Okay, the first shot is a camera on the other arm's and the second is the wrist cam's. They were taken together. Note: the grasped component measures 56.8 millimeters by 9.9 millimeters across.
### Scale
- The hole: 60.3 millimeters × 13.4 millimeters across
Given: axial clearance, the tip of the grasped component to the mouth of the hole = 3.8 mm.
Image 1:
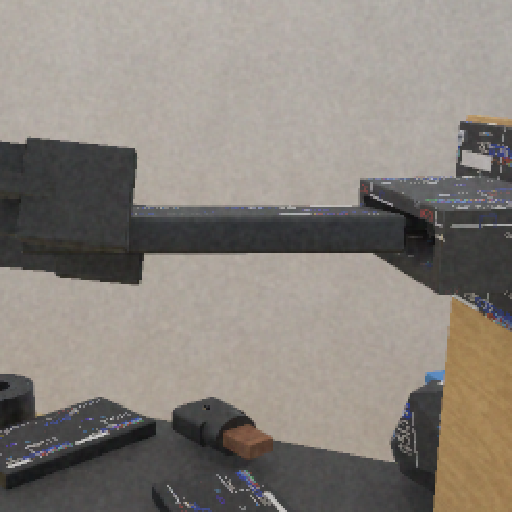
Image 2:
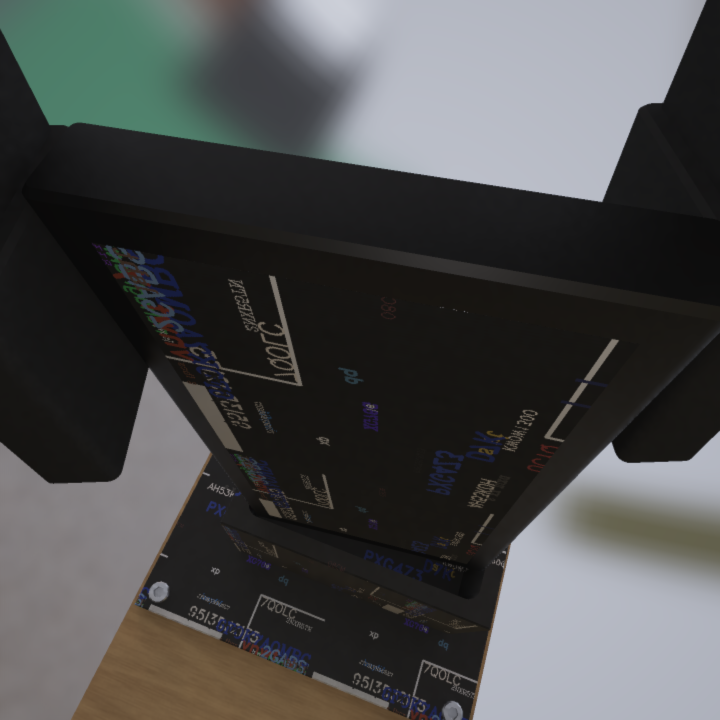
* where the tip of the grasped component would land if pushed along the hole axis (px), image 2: (369, 526)
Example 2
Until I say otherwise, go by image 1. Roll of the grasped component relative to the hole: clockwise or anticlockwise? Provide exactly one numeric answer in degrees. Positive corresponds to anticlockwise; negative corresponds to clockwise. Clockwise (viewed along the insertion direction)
6
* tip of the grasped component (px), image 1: (382, 226)
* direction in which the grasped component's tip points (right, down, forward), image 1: [1.00, -0.01, 0.03]
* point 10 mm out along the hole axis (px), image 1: (362, 230)
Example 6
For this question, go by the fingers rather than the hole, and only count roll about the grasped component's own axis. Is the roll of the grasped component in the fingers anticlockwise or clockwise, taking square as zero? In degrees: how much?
clockwise, 16 deg
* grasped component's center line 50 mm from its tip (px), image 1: (215, 227)
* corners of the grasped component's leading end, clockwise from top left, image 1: (363, 207), (406, 218), (405, 250), (362, 233)
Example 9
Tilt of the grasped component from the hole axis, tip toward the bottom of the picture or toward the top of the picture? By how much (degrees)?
down, 2 deg
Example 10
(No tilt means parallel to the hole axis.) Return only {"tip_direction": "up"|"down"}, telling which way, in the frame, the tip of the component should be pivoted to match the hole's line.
{"tip_direction": "up"}
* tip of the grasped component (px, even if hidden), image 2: (370, 523)
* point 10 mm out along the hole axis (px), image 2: (372, 522)
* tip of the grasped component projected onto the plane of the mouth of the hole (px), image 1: (394, 226)
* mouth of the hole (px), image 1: (394, 229)
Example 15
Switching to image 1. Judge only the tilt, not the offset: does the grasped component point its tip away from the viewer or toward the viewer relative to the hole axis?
toward
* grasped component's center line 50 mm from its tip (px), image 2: (368, 447)
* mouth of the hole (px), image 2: (367, 530)
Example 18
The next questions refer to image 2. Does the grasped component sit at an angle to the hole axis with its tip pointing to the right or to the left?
right
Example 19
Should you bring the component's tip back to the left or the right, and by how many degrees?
The left, 6°
